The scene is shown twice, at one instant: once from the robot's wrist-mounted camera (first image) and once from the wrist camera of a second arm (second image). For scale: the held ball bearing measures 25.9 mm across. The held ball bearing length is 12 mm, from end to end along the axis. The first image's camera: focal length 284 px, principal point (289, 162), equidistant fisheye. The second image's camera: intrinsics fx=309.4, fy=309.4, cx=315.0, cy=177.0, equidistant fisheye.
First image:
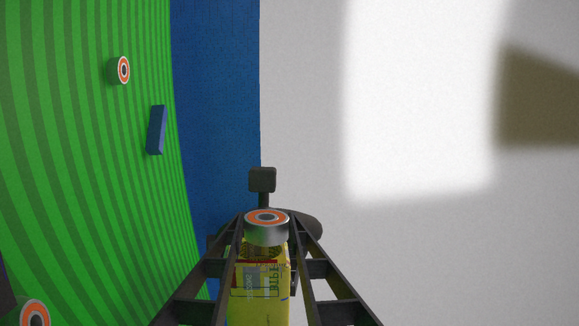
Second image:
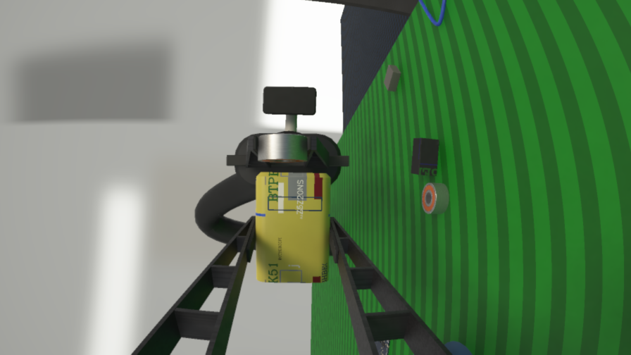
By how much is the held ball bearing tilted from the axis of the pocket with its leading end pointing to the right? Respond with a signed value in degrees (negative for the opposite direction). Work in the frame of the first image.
-1
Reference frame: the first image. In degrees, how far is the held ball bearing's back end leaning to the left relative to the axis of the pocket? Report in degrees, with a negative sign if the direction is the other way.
-1
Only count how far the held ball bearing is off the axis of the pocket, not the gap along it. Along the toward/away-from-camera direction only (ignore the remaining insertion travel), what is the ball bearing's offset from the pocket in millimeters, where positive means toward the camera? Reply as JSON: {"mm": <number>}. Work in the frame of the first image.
{"mm": -4.1}
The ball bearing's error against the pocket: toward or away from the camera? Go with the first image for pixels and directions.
Away
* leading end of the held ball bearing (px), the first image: (266, 236)
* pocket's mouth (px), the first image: (259, 249)
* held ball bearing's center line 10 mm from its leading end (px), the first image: (266, 220)
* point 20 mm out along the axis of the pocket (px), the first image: (258, 217)
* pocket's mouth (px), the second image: (290, 173)
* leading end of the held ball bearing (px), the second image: (282, 160)
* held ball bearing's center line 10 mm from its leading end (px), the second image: (282, 141)
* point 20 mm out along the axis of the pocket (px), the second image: (291, 136)
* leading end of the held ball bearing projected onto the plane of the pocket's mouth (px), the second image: (282, 173)
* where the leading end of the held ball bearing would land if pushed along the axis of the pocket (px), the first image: (266, 246)
